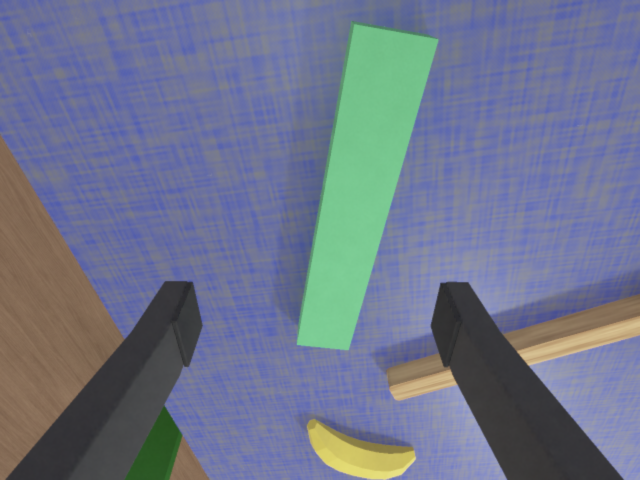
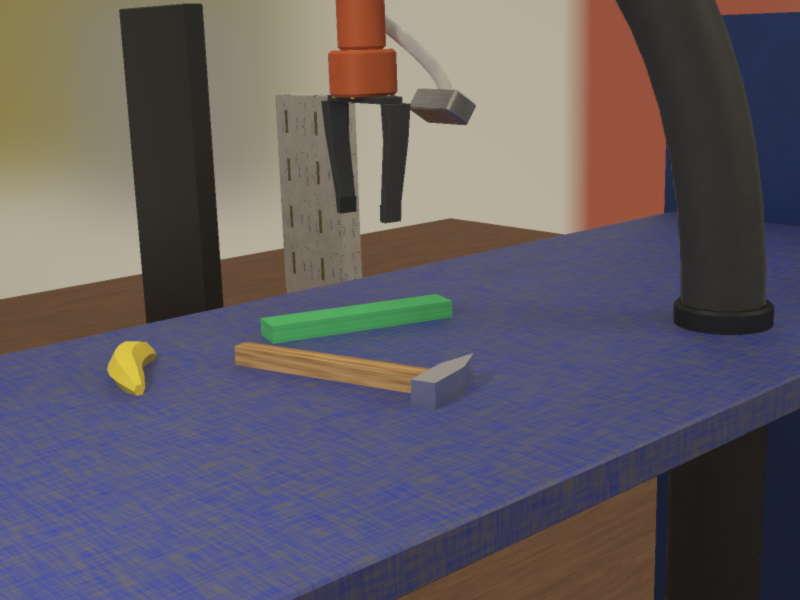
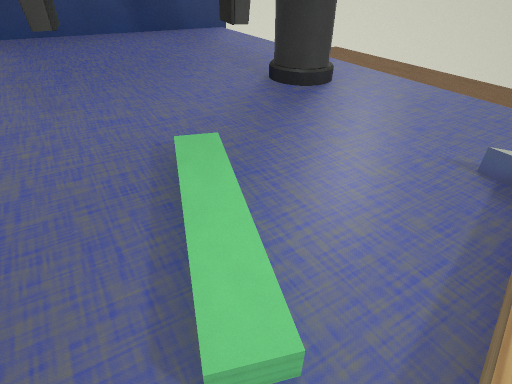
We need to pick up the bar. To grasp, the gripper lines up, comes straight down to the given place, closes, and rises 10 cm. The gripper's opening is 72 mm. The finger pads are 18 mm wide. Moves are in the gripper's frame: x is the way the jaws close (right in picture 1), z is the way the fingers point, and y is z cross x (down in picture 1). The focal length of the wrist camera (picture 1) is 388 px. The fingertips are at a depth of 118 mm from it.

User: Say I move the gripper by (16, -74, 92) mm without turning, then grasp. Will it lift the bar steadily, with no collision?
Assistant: No.

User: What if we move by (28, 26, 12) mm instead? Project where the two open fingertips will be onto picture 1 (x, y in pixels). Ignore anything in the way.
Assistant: (295, 332) and (490, 332)

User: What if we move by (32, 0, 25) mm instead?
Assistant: (306, 256) and (506, 257)

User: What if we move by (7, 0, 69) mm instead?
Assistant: (253, 198) and (412, 199)

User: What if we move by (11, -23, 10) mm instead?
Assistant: (230, 221) and (476, 223)
